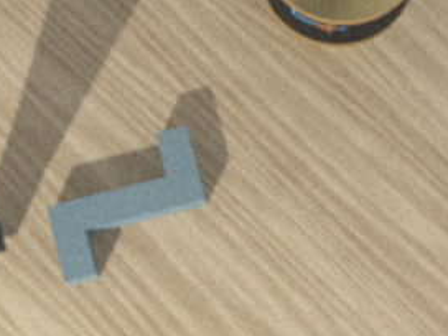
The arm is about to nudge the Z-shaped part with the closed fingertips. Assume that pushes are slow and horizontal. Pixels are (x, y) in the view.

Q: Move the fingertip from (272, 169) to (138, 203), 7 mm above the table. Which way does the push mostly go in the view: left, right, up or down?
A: left

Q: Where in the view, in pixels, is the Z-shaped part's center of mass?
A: (127, 206)

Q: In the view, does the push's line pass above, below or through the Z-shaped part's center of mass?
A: Through it

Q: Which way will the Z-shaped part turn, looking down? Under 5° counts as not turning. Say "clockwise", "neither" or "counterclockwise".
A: neither
